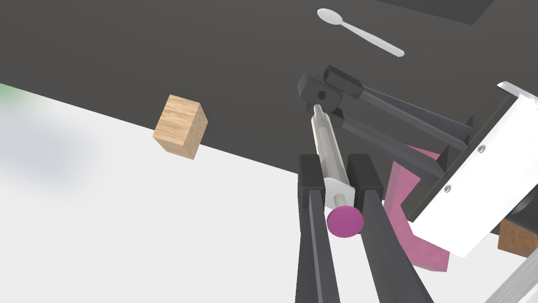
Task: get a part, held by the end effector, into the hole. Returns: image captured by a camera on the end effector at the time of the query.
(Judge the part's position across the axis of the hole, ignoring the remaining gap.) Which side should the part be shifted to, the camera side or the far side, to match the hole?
The camera side, 2.1 mm.
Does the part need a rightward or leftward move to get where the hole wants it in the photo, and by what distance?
Rightward, 4.8 mm
